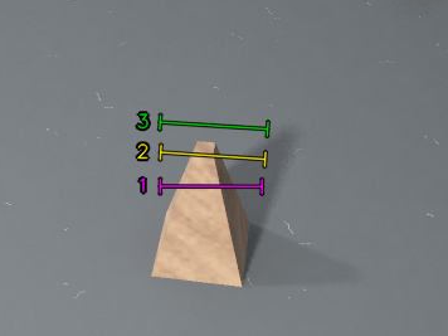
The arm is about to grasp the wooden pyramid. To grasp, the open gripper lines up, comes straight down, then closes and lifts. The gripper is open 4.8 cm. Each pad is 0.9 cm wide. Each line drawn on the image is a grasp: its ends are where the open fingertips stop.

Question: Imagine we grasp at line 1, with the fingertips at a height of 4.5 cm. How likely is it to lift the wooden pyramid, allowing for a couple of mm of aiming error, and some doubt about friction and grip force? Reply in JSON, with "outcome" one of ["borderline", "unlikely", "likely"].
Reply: {"outcome": "likely"}
